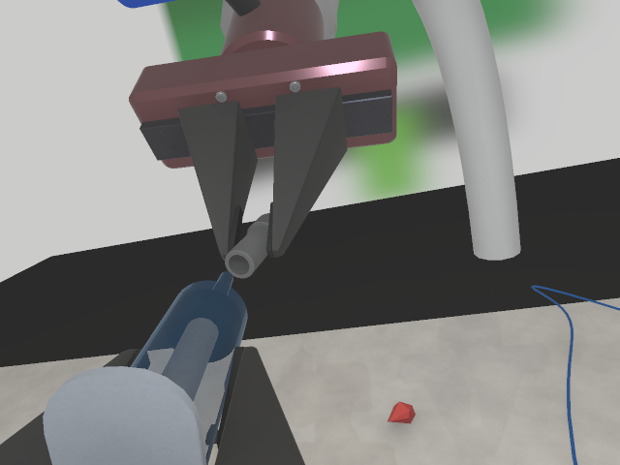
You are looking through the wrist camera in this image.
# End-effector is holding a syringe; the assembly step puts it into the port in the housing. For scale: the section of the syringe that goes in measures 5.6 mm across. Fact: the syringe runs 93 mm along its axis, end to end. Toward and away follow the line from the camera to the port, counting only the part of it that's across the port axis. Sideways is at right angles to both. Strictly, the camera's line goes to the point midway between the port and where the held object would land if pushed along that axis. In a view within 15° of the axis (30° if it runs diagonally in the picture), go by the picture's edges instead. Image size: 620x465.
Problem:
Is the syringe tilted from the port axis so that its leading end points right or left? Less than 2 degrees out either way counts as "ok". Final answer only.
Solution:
Left
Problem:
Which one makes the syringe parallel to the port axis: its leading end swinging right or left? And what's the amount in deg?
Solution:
8 degrees right
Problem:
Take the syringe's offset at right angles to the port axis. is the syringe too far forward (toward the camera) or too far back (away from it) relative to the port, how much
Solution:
too far back, 2 mm
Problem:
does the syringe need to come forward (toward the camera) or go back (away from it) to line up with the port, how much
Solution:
forward, 2 mm
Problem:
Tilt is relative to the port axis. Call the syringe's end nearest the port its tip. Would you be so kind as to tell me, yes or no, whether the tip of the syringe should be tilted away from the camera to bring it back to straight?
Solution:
No
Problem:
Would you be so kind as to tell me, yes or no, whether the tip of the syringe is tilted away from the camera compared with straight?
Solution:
Yes
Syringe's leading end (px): (226, 277)
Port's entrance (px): (238, 264)
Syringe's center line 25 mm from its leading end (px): (209, 315)
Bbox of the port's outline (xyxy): [228, 254, 249, 274]
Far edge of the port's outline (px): (232, 271)
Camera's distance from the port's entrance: 14.4 cm
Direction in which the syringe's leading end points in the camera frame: [-0.01, -0.31, 0.95]
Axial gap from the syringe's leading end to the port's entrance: 6 mm
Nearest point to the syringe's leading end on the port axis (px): (230, 273)
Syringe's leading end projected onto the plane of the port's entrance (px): (235, 268)
